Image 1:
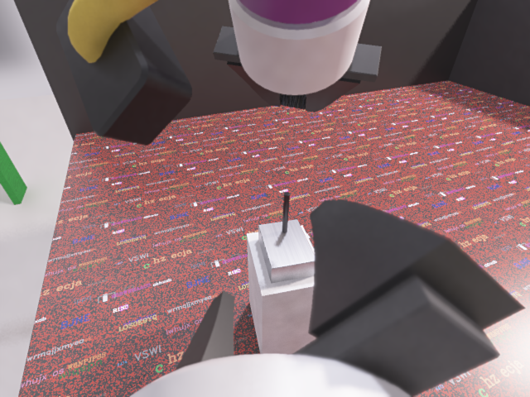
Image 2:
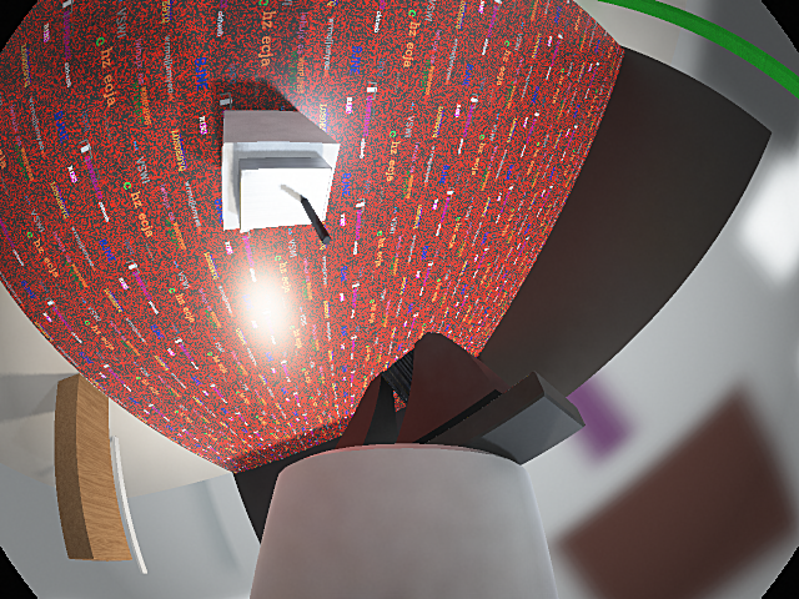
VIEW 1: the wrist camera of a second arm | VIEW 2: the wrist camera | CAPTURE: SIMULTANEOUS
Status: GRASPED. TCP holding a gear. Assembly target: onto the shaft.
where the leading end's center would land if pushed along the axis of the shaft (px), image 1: (287, 192)
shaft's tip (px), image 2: (326, 240)
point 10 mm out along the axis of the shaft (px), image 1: (287, 184)
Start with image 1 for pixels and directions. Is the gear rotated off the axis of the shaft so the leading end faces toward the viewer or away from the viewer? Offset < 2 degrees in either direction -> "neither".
toward
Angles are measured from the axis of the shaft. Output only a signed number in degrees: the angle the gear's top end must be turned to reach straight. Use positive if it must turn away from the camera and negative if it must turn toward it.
-20
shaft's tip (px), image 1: (287, 193)
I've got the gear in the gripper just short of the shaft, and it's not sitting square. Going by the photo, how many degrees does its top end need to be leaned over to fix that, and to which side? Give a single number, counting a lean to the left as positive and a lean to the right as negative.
8°
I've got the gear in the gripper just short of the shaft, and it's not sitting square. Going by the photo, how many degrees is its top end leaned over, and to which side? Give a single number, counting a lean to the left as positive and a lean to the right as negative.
-8°
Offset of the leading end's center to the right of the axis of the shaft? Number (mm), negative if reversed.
+0.2
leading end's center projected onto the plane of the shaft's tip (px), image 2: (329, 241)
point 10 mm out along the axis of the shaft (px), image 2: (333, 251)
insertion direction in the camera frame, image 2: [-0.49, -0.69, 0.54]
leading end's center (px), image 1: (292, 107)
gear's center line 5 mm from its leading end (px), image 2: (409, 368)
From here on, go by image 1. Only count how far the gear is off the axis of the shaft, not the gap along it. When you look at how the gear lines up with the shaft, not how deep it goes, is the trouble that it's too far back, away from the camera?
Yes
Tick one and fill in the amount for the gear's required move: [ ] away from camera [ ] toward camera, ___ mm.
Toward camera, 2.0 mm
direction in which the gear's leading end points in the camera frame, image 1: [-0.17, 0.94, 0.30]
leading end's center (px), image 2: (401, 358)
